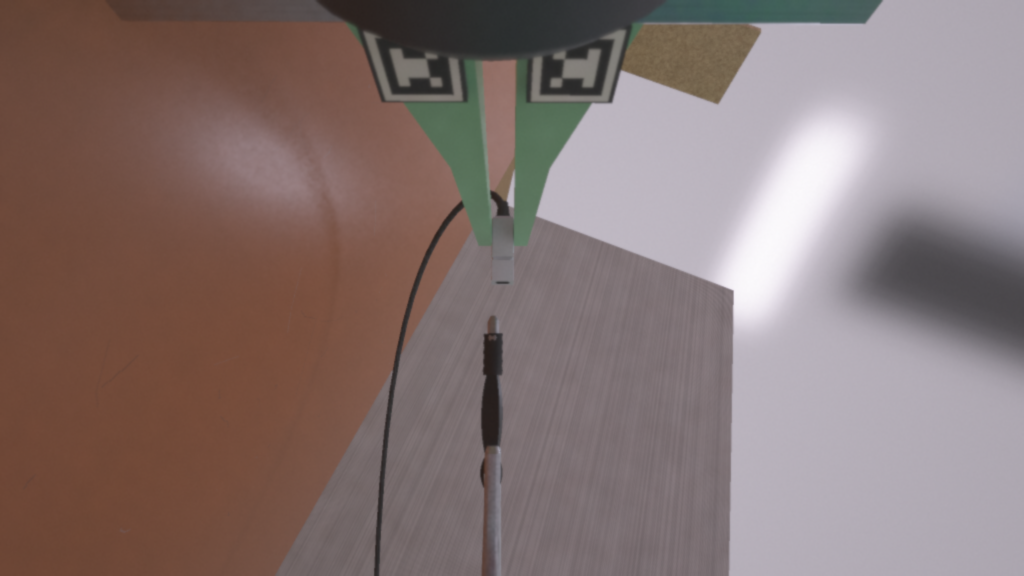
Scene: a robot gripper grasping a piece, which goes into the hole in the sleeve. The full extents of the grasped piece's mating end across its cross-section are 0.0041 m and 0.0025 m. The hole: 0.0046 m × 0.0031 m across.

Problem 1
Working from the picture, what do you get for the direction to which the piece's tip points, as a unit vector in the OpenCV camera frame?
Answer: [0.00, -0.96, 0.28]

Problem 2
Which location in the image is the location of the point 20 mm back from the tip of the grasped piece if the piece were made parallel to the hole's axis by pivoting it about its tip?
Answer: [492, 374]

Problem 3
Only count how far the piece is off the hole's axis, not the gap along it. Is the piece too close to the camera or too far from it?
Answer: Too far

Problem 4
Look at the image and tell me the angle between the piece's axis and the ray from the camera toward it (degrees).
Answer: 78

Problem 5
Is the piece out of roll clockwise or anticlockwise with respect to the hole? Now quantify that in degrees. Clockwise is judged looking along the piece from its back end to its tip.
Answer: Can't tell exactly from this view: somewhere between 11° clockwise and 29° anticlockwise. I'd look again from closer, or from another side.

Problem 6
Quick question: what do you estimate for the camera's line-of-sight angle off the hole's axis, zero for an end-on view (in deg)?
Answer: 73

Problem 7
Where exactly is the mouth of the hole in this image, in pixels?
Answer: [502, 282]

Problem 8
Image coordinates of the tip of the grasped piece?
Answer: [493, 316]

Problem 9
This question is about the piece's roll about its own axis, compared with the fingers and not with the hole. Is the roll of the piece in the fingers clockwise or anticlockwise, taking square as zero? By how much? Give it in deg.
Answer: Unclear from this view: somewhere between 21° clockwise and 19° anticlockwise. I'd look again from closer, or from another side.

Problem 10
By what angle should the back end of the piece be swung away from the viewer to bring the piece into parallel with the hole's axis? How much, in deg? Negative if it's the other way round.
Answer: 0

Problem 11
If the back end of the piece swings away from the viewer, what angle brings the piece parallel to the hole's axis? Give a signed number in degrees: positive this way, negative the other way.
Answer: 0

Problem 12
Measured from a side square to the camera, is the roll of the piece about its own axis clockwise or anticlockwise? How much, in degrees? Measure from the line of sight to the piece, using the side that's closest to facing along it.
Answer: Can't tell exactly from this view: probably between 10° clockwise and 30° anticlockwise. A closer look or another angle would help.

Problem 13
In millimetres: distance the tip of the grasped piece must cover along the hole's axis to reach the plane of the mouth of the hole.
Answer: 10.4 mm

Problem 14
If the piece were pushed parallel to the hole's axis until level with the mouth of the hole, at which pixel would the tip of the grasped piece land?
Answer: [493, 287]
